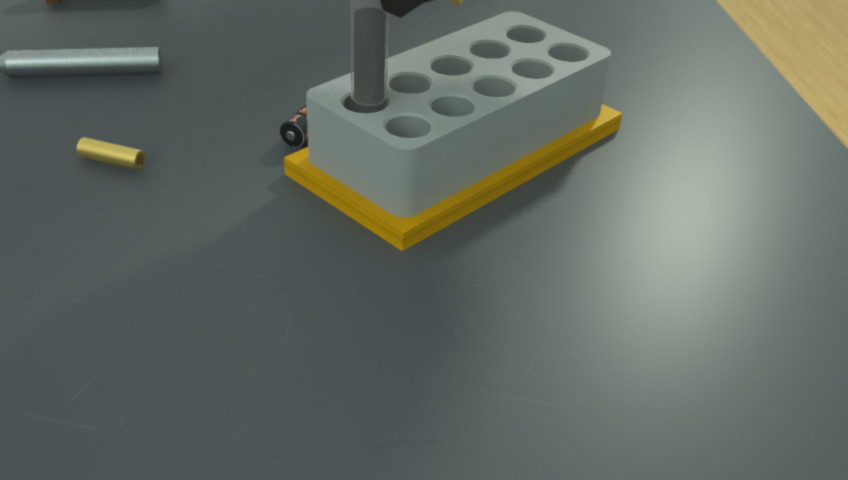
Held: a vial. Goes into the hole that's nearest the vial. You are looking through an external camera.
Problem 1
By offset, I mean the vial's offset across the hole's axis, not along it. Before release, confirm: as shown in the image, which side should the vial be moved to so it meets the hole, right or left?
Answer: Left
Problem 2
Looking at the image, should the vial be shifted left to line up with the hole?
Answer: Yes
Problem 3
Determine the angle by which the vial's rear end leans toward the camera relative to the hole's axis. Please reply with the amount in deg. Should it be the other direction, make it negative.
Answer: 0.0
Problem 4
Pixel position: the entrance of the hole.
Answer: [365, 101]
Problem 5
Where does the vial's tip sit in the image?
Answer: [369, 99]
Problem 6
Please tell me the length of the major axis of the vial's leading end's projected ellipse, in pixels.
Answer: 32 px
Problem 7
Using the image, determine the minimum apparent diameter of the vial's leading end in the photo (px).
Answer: 15 px
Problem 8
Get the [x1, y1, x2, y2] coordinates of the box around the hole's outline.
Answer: [343, 90, 387, 112]
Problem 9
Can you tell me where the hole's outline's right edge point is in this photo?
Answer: [387, 101]
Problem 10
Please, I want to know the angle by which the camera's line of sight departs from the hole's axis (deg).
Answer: 61.5 deg
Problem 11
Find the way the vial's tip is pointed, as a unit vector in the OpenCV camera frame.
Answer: [-0.04, 0.80, 0.60]
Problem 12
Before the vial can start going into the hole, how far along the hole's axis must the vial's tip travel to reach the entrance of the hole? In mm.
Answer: 1.2 mm
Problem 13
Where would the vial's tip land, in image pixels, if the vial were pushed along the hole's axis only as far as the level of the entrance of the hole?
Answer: [369, 101]
